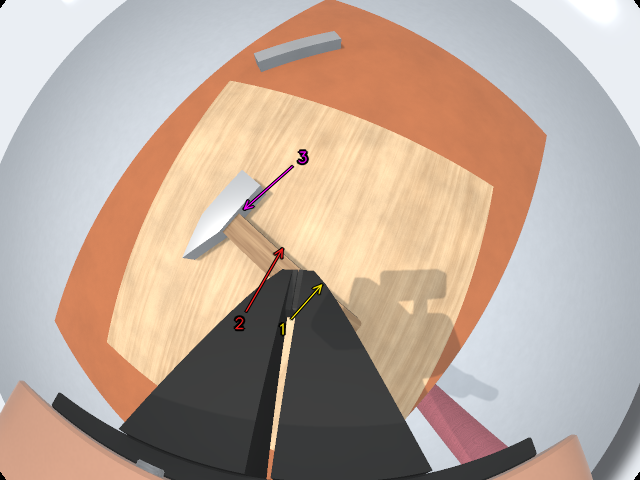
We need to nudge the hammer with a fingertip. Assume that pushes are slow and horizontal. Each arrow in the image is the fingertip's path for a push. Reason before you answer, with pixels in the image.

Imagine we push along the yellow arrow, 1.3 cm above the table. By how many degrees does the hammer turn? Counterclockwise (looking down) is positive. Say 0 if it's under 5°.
Center of mass: [231, 218]
Path: [291, 318] to [321, 285]
Looking along the push, its line passes 12.0 cm right of the center of mass.
Pushing on the right turns it counterclockwise.
Answer: 14
